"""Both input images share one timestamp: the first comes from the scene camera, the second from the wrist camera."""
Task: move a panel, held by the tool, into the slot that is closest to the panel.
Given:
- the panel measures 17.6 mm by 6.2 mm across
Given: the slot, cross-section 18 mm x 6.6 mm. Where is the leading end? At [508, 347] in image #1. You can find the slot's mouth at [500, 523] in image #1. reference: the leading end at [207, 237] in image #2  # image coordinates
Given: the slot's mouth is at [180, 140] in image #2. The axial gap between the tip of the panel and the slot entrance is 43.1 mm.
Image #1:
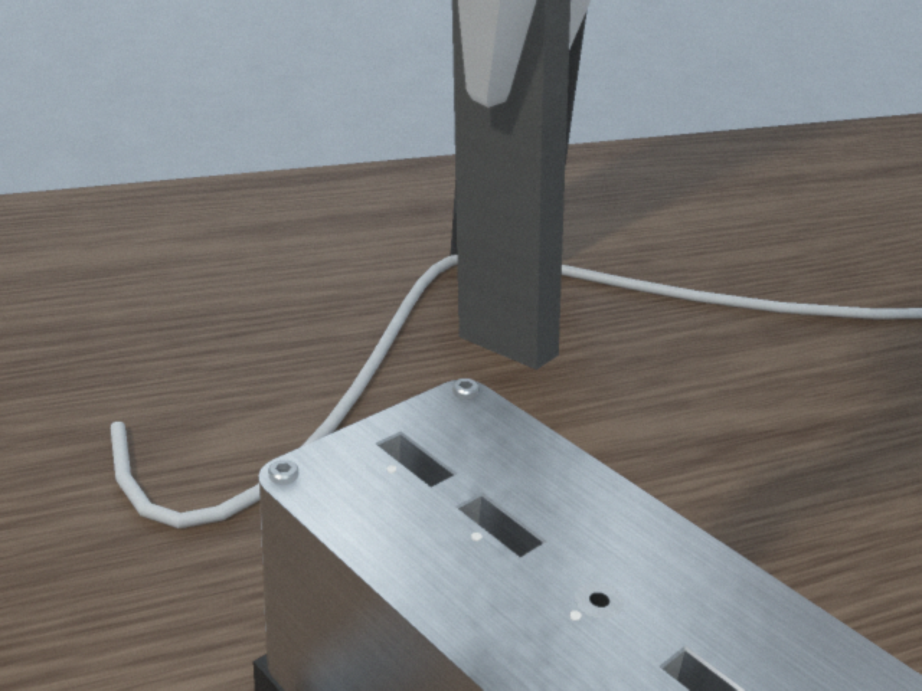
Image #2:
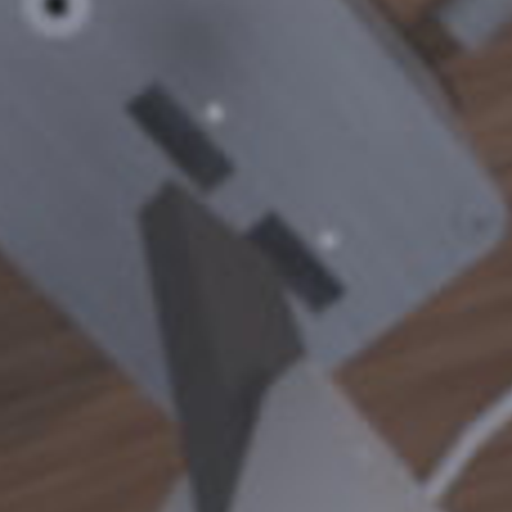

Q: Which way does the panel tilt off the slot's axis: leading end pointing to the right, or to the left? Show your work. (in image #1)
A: Leading end at [508, 347]
30 mm back along its center line: [508, 187]
If it were straight, that would be at [525, 190]
The difference has a component of 16.4 px to the left
At about 6.18 px/mm, that's 16.4 / 6.18 = 2.7 mm
Its rear end leans asin(2.7 / 30) = 5° that way, so its leading end points to the right
So: Right
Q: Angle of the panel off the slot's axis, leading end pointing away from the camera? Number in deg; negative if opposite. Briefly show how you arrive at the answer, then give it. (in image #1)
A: Leading end at [508, 347]
30 mm back along its center line: [508, 187]
If it were straight, that would be at [525, 190]
The difference has a component of 1.6 px further from the camera
At about 2.46 px/mm, that's 1.6 / 2.46 = 0.7 mm
Its rear end leans asin(0.7 / 30) = 1° that way, so its leading end points nearer to the camera
So: -1
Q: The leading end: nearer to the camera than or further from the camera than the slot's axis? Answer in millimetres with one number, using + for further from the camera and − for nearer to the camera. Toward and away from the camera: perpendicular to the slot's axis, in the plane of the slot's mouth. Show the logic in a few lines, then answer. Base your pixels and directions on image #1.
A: Image #1: leading end at [508, 347], slot at [500, 523]
Image #2: leading end at [207, 237], slot at [180, 140]
Let g be the gap along the axis, d the offset away from image #1's camera, and s the offset to the right in image #1
s ≈ -2.3 mm
In image #1 it looks 30.7 mm out along the axis: 0.75 g + 0.66 d = 30.7
In image #2 it looks 11.7 mm out along the axis: 0.32 g + 0.94 d - 0.15 s = 11.7
Solving: g = 43.3 mm, d = -2.6 mm
So: -2.6
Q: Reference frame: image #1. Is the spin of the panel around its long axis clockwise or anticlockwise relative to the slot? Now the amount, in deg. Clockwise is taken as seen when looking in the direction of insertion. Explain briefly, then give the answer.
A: Across its leading end, its midline runs from [470, 331] to [547, 363]
Matched to the slot, that would run from [474, 329] to [544, 365]
So it's rolled about 6° anticlockwise
So: Anticlockwise, 6°
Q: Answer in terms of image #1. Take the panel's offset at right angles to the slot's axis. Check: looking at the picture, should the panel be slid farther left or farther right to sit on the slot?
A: Farther right
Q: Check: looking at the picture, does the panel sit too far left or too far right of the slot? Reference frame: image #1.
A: Too far left
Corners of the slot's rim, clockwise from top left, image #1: [458, 506], [481, 494], [544, 541], [520, 555]
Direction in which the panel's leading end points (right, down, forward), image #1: [0.02, 0.86, 0.50]
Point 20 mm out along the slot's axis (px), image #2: [182, 188]
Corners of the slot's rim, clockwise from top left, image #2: [122, 110], [156, 81], [237, 170], [203, 198]
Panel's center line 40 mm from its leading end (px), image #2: [252, 398]
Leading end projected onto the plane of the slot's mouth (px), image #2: [198, 126]
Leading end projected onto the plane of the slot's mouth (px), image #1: [488, 530]
